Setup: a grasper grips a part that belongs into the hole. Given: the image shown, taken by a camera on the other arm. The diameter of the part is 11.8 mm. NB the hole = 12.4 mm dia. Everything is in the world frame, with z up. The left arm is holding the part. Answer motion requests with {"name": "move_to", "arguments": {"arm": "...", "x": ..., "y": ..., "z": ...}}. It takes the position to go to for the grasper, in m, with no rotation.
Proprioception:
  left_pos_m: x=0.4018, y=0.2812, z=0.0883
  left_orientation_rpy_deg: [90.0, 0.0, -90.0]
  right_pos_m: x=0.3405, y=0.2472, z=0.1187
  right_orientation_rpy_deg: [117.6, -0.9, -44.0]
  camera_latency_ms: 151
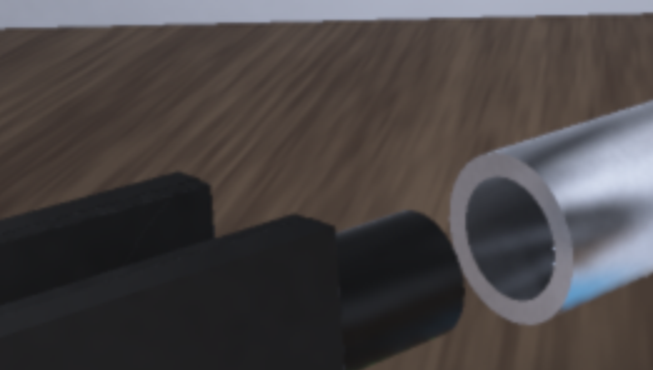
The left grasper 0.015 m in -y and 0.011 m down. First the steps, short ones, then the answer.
Now at x=0.4018, y=0.2812, z=0.0883
Move by x=0.0000, y=-0.0150, z=-0.0110
x: 0.4018 + 0.0000 = 0.4018
y: 0.2812 - 0.0150 = 0.2662
z: 0.0883 - 0.0110 = 0.0773
=> {"name": "move_to", "arguments": {"arm": "left", "x": 0.4018, "y": 0.2662, "z": 0.0773}}
